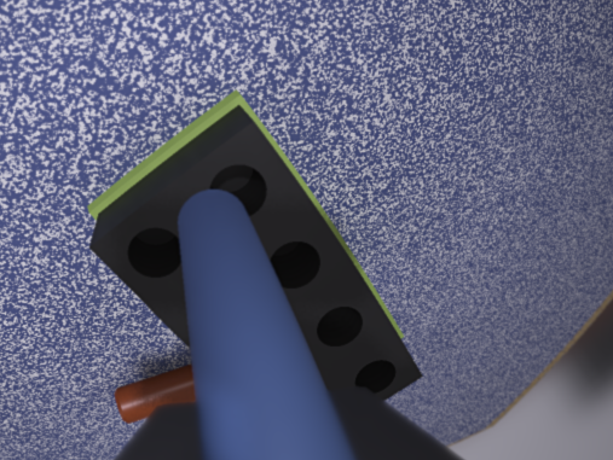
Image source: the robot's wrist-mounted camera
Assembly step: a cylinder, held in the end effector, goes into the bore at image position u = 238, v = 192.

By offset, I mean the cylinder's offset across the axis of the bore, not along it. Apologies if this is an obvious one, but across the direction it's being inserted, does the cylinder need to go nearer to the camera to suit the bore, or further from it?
further
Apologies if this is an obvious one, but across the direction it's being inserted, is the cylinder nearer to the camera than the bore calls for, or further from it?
nearer
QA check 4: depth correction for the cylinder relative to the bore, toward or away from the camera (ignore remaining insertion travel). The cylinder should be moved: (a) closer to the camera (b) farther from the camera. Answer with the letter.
b
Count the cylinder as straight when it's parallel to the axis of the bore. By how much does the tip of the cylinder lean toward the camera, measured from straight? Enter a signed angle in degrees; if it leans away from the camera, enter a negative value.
-2°
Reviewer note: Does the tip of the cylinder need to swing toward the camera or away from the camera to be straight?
The tip needs to swing 2° toward the camera.
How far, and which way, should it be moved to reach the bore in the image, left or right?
8.5 mm right
